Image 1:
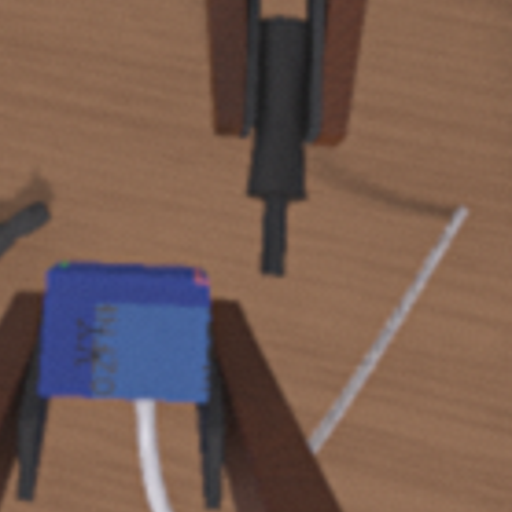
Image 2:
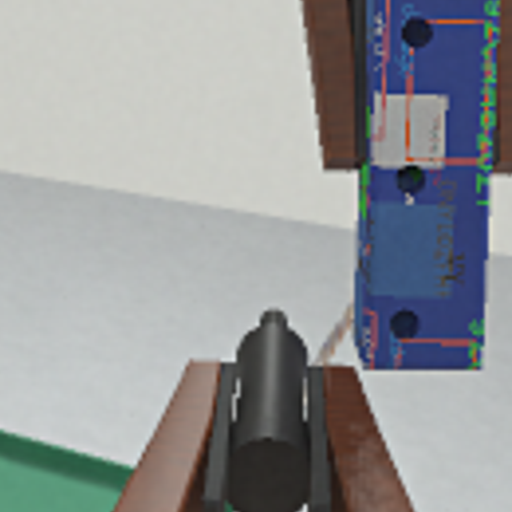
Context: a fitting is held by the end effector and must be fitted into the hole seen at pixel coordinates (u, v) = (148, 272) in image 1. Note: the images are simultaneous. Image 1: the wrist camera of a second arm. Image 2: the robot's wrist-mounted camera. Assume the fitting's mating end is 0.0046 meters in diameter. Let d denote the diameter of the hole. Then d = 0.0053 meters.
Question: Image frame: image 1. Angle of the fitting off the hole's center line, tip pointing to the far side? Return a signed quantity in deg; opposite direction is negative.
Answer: -4
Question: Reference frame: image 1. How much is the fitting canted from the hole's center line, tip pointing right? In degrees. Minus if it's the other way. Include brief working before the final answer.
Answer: Tip at [272, 275]
30 mm back along its center line: [279, 113]
If it were straight, that would be at [271, 110]
The difference has a component of 8.5 px right
At about 5.29 px/mm, that's 8.5 / 5.29 = 1.6 mm
Its rear end leans asin(1.6 / 30) = 3° that way, so its tip points left
Answer: -3
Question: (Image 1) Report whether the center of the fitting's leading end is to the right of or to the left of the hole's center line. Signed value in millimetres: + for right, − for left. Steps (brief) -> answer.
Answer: Tip at [272, 275], hole at [148, 272]
Gap along the axis ≈ 0.4 mm
Pushed straight in, it lands at [272, 277]
Its miss has a component of 123.7 px right
Scale that way ≈ 5.56 px/mm
Offset = 123.7 / 5.56 = 22.2 mm
Answer: 22.2
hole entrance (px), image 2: [404, 325]
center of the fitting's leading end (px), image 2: [273, 321]
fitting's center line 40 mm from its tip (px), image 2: [268, 447]
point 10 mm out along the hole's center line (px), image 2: [414, 347]
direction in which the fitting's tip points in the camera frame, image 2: [0.00, -0.11, 0.99]
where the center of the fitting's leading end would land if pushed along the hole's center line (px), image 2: [273, 320]
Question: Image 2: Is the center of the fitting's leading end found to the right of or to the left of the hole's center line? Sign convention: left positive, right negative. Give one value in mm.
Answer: 21.0
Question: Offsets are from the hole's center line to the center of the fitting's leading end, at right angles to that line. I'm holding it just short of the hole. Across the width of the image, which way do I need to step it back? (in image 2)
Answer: To the right.
